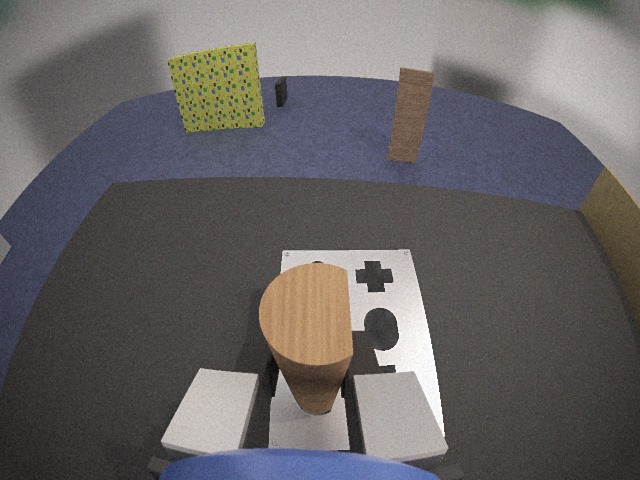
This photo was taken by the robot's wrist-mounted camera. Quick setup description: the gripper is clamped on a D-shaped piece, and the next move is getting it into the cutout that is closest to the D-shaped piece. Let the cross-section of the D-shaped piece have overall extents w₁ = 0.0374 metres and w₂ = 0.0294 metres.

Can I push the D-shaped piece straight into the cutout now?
Yes. It's lined up and straight, so guide it straight in.
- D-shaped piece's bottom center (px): (317, 390)
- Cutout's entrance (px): (317, 394)
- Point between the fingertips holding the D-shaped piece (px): (308, 348)
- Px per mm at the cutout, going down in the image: 1.1
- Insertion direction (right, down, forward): [0.01, 0.64, 0.76]
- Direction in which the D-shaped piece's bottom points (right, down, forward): [0.00, 0.66, 0.75]
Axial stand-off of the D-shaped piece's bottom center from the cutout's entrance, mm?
Can't tell exactly from nearly end-on: roughly 5 to 30 mm. A look from the side would settle it.
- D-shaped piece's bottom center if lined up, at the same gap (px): (317, 389)
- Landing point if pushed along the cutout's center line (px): (317, 394)
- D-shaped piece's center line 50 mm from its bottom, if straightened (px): (316, 377)
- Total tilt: 1 deg
